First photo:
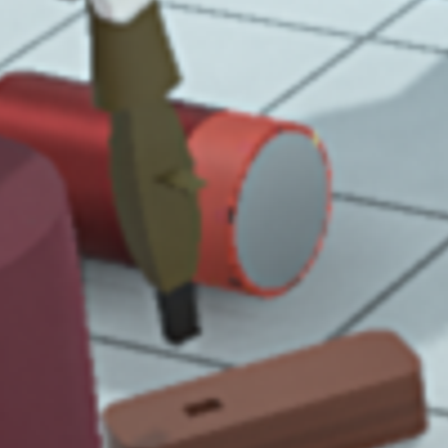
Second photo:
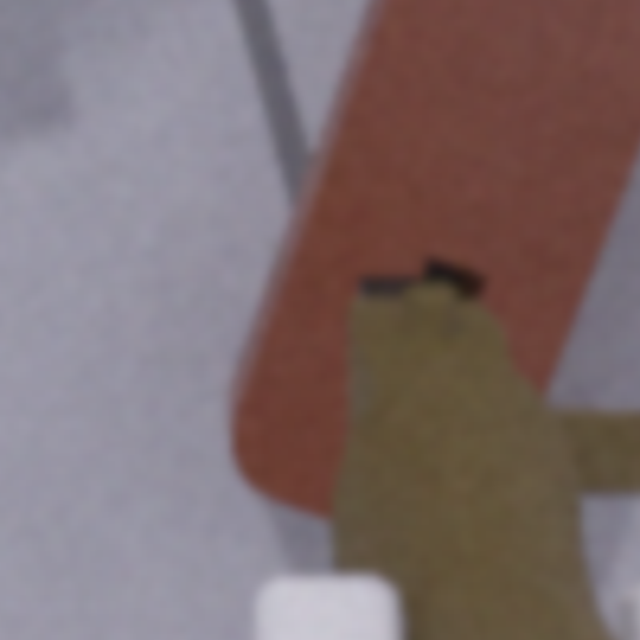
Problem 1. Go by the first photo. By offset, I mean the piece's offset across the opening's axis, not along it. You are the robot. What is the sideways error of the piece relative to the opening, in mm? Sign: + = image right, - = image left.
-1.3 mm
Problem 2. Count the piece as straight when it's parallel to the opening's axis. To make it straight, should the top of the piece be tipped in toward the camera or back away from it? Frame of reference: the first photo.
It should be tipped 2 degrees back away from the camera.
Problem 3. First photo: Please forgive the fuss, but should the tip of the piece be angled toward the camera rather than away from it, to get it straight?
Yes
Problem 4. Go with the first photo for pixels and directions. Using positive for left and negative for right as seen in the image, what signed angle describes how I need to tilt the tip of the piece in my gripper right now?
2°
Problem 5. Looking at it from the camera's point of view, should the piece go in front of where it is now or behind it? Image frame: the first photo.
front
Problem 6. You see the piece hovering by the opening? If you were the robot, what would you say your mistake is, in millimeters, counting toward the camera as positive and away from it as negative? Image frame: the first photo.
-3.5 mm
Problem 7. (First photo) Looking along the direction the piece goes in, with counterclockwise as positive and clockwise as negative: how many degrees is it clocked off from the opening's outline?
19°
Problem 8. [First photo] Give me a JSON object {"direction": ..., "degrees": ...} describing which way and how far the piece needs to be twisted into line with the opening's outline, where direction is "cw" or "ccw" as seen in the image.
{"direction": "cw", "degrees": 19}
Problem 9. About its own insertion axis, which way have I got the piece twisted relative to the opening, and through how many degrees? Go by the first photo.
Counterclockwise, through 19 degrees.
